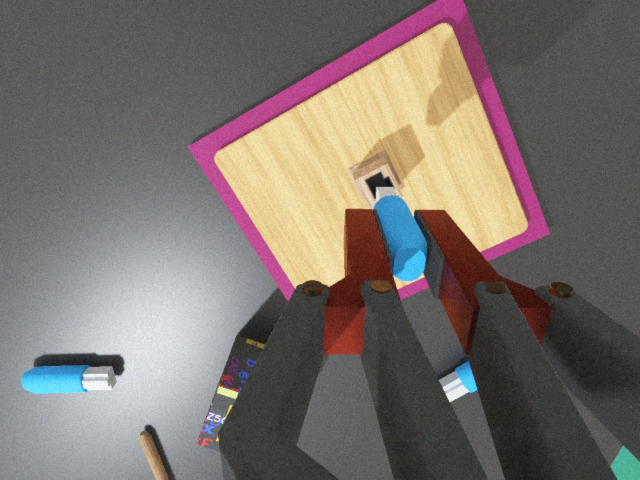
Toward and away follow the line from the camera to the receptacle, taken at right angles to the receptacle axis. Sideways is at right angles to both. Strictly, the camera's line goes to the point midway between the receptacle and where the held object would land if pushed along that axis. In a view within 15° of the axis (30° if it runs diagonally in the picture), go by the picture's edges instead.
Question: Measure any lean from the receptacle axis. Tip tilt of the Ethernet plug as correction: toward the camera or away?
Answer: As correction, the tip should be tilted 5° away from the camera.
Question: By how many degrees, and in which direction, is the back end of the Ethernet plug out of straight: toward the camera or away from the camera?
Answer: 5°, away from the camera
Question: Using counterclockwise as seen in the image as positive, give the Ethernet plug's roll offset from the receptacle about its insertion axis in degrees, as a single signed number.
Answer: -29
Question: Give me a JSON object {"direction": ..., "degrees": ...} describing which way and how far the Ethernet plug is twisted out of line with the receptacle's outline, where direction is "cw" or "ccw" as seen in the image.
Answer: {"direction": "cw", "degrees": 29}
